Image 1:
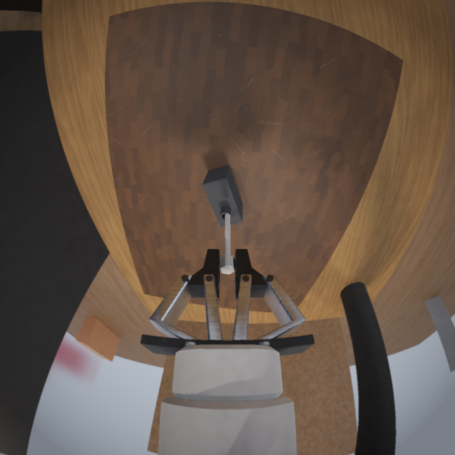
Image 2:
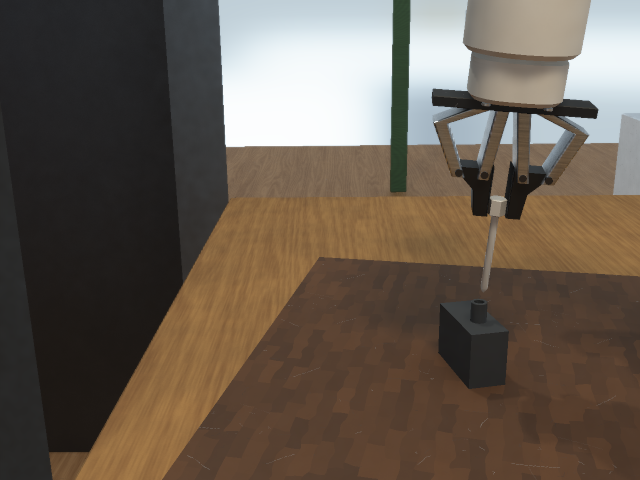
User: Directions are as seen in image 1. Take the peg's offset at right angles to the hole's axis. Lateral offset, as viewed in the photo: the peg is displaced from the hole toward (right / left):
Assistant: Right
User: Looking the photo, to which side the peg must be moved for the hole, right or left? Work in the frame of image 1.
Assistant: Left
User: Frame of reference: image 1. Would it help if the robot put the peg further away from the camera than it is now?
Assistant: Yes
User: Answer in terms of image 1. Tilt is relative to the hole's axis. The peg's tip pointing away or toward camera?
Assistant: toward
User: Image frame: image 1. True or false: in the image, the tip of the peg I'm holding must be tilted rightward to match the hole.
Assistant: True
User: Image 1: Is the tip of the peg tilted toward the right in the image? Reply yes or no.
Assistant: no
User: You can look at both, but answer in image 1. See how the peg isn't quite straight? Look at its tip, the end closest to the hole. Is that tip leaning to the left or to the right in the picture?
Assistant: Left
